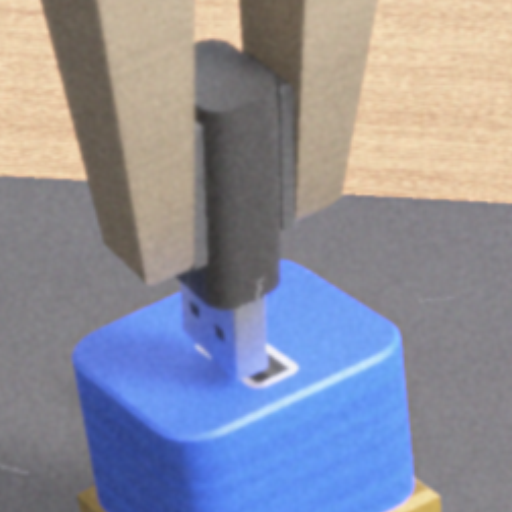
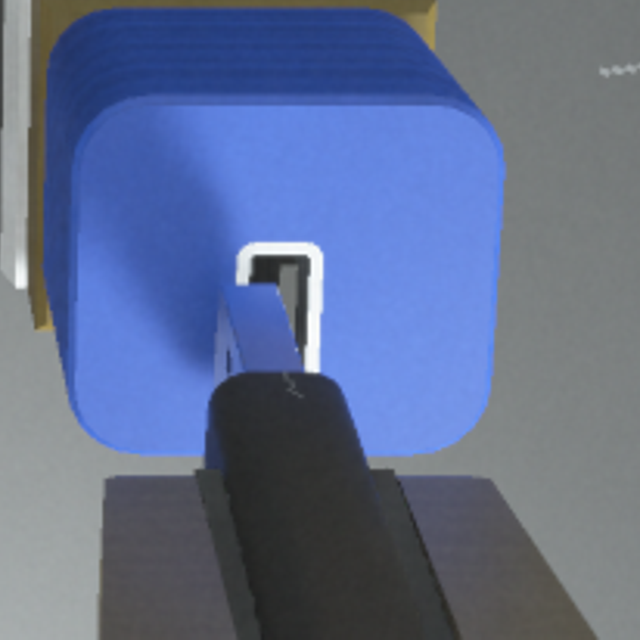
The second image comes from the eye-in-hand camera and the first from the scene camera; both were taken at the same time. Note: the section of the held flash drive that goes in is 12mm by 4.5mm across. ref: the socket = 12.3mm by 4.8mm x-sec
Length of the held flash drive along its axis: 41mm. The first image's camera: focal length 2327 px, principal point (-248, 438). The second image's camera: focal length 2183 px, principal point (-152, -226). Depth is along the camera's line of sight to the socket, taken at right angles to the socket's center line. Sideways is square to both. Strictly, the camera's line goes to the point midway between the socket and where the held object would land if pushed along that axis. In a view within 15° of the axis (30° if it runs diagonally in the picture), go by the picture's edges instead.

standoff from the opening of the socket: 2.7 mm
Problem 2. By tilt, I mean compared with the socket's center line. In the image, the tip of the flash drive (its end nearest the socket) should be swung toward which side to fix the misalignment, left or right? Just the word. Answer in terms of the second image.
left
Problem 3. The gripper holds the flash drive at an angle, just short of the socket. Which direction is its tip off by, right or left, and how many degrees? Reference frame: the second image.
Right, 3.6 degrees
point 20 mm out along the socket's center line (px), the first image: (226, 217)
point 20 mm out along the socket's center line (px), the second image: (331, 453)
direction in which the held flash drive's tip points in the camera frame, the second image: [0.00, -0.36, 0.93]
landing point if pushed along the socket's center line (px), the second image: (237, 332)
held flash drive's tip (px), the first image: (224, 349)
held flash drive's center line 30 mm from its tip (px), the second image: (321, 624)
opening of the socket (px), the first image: (246, 356)
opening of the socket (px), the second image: (277, 326)
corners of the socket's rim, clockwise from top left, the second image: (250, 254), (310, 254), (304, 398), (244, 398)
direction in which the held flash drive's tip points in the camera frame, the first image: [0.16, 0.73, 0.67]
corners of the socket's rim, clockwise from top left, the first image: (202, 344), (234, 329), (291, 369), (257, 384)
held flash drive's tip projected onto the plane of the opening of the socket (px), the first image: (226, 367)
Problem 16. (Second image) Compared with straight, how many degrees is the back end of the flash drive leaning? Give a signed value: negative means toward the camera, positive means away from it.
+8.7°
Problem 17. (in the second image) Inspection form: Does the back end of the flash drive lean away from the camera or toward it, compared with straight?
The back end leans 8.7° away from the camera.
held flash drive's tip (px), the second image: (243, 347)
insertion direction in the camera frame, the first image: [0.23, 0.81, 0.54]
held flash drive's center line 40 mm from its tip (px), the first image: (214, 78)
